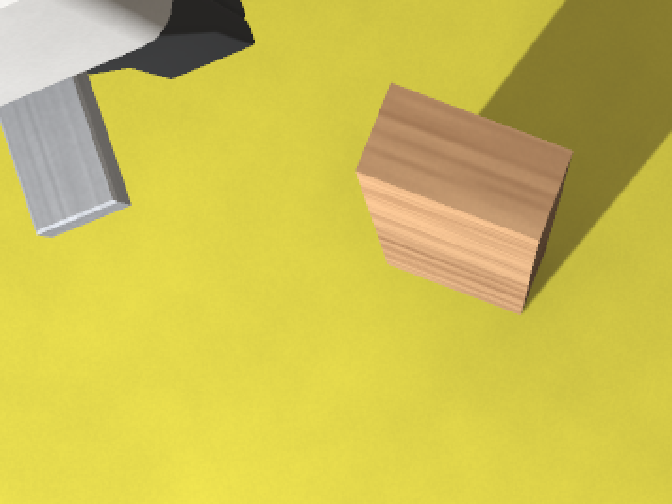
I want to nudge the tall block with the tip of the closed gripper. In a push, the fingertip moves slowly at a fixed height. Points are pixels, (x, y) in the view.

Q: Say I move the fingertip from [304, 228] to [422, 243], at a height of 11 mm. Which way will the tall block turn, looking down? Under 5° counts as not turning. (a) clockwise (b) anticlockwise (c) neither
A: c
